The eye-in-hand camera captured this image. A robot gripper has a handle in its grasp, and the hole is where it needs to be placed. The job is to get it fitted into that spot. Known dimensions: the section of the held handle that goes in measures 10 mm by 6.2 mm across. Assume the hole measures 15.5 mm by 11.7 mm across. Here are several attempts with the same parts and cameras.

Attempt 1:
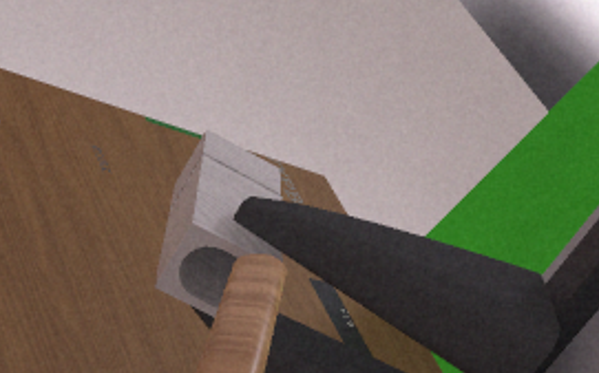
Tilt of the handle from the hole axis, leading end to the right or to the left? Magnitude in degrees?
right, 6.1°
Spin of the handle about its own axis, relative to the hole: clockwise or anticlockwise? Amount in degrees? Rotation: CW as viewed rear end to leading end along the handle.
anticlockwise, 28.2°
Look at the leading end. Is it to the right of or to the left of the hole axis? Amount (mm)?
right, 8 mm
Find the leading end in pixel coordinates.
(261, 263)
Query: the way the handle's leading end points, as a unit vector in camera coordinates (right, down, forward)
[0.14, -0.43, 0.89]

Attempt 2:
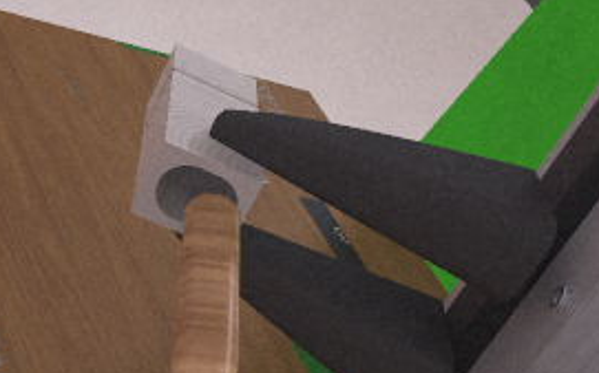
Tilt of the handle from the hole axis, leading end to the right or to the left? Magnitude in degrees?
right, 1.0°
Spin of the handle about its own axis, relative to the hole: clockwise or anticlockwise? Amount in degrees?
anticlockwise, 19.3°
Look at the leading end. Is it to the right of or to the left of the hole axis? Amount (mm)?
right, 3 mm
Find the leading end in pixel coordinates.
(213, 202)
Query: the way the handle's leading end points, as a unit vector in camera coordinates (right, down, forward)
[0.02, -0.59, 0.80]

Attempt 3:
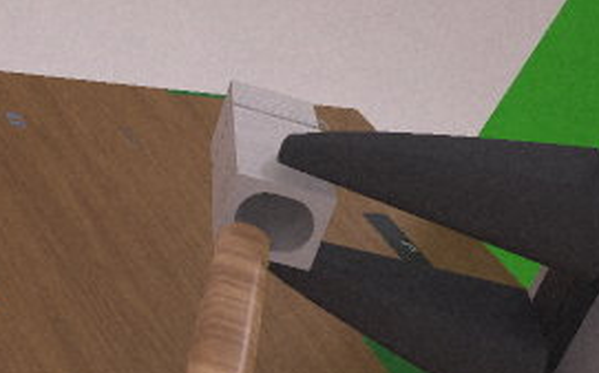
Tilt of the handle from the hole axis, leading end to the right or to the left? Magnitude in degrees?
right, 6.5°
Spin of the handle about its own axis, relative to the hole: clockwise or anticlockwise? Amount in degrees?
clockwise, 1.1°
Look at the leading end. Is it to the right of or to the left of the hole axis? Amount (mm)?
left, 6 mm
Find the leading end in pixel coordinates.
(245, 232)
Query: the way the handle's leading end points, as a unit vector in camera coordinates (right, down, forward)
[0.10, -0.52, 0.85]

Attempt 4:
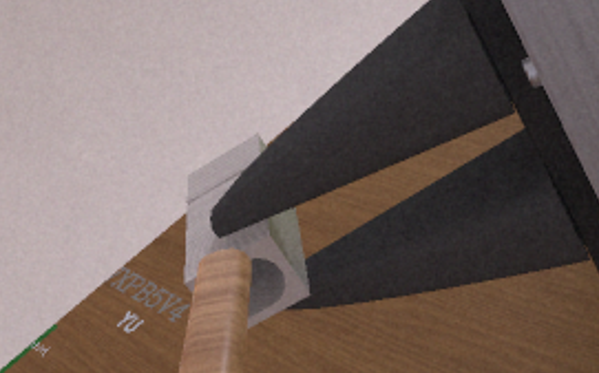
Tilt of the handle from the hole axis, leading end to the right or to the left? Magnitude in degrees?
right, 3.5°
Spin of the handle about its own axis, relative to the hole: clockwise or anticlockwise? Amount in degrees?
clockwise, 20.0°
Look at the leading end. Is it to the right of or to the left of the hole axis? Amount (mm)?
left, 4 mm
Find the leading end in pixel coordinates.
(225, 258)
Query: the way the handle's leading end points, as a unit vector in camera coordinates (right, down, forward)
[0.06, -0.45, 0.89]

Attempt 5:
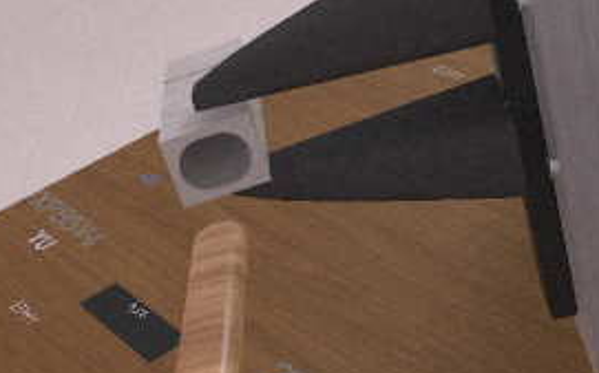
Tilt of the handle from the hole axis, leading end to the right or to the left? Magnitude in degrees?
right, 3.2°
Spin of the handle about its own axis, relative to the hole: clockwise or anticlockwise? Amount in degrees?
clockwise, 0.1°
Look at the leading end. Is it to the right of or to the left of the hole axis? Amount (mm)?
right, 1 mm
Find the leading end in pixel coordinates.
(221, 230)
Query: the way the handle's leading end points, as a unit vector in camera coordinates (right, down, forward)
[0.04, -0.52, 0.85]
